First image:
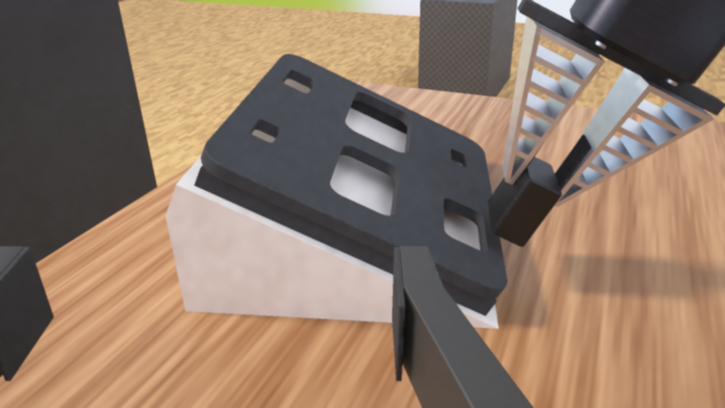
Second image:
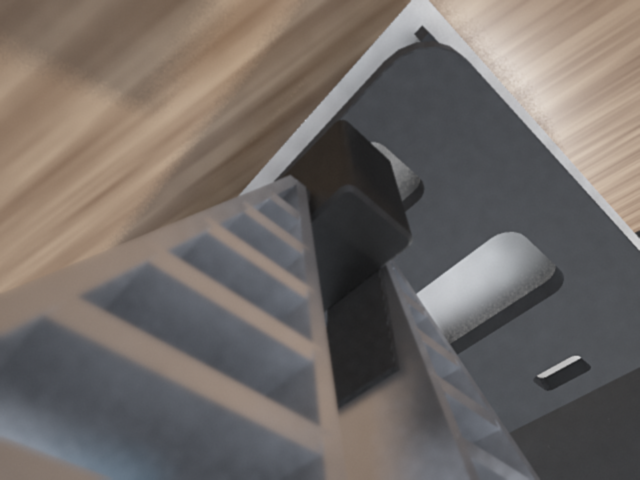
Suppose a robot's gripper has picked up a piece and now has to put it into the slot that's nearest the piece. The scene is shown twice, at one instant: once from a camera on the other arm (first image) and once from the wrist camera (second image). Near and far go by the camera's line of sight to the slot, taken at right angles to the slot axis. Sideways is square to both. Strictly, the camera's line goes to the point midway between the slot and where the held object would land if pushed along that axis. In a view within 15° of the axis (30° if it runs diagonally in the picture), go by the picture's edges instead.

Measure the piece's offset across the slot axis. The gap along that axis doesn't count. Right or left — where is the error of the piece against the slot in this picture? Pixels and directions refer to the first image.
Right
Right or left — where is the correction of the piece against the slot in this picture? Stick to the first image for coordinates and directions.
Left
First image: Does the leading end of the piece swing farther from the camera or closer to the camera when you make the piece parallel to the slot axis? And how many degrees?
0°
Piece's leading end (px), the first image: (504, 223)
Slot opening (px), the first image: (464, 223)
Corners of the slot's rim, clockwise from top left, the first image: (443, 195), (483, 214), (488, 254), (444, 234)
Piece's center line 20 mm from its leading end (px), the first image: (525, 193)
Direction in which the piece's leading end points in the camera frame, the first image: [-0.42, 0.77, 0.48]
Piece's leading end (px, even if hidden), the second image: (321, 185)
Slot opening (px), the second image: (352, 209)
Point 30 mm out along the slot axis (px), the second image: (359, 273)
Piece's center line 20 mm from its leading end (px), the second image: (321, 228)
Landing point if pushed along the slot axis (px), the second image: (321, 166)
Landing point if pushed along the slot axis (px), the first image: (492, 240)
